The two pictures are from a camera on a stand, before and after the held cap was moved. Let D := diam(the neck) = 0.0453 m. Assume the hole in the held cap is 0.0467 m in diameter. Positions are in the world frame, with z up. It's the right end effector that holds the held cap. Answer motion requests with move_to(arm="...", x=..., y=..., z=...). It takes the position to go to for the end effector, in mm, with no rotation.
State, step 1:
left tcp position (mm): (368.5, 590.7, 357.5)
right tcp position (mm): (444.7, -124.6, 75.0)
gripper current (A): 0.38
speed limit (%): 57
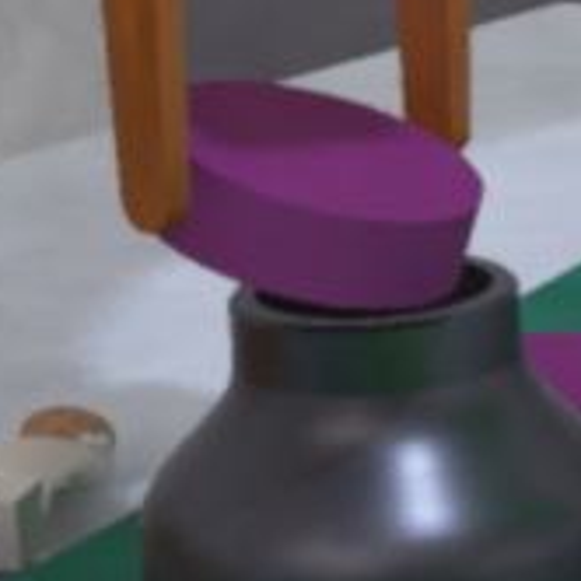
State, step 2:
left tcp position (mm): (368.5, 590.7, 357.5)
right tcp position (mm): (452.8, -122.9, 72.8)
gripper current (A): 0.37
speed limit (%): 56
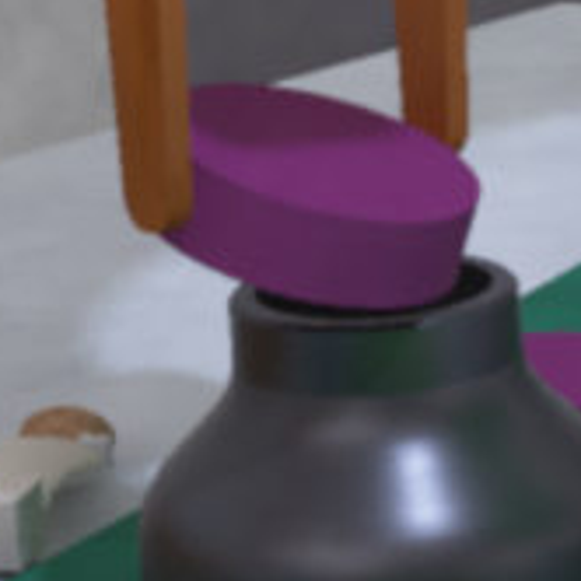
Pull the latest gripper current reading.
0.37 A
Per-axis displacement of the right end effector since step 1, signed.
(8.1, 1.7, -2.2)
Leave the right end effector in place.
move_to(arm="right", x=452.8, y=-122.9, z=72.8)
